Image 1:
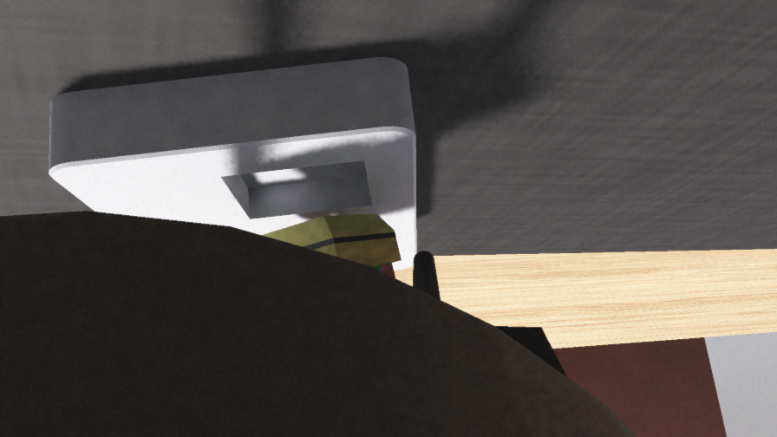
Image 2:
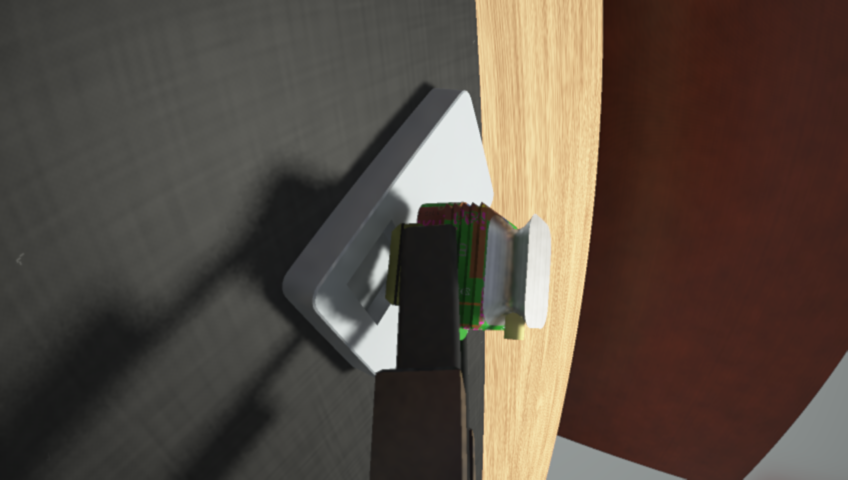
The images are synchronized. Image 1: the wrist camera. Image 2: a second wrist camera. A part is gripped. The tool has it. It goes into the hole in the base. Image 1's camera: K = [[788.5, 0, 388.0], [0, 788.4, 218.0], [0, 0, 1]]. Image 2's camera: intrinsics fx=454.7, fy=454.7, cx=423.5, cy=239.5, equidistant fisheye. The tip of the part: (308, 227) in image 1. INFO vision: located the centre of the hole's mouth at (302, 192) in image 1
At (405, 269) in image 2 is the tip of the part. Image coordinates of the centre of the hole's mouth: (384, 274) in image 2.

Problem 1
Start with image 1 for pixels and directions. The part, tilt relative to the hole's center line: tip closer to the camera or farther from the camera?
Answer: closer
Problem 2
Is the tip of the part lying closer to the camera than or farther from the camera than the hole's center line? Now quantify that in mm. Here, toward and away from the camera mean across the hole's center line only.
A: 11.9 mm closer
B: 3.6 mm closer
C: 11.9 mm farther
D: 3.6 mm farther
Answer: D
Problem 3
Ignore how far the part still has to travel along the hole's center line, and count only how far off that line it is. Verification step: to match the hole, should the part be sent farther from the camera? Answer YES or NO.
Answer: NO
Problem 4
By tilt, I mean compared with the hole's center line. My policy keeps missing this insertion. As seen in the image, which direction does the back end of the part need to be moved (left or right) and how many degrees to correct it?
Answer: Left, 8 degrees
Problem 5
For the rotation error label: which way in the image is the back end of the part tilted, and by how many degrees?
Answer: Right, 8°
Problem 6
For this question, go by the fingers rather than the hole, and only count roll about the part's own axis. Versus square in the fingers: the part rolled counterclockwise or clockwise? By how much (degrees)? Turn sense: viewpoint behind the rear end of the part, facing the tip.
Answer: 27 degrees counterclockwise
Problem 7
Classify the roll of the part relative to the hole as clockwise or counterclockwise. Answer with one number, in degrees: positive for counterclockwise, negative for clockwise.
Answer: 28
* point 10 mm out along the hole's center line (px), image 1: (306, 249)
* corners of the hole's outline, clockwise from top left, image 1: (220, 176), (364, 160), (372, 205), (249, 219)
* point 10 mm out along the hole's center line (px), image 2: (413, 284)
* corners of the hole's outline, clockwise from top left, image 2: (391, 219), (414, 266), (377, 325), (346, 284)
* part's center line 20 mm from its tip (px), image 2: (472, 271)
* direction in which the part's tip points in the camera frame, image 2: [-0.88, 0.00, 0.48]
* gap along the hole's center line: 5.2 mm
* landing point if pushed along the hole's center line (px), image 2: (390, 264)
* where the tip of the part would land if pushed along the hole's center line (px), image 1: (306, 199)
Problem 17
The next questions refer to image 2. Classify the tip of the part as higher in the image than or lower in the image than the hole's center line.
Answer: higher
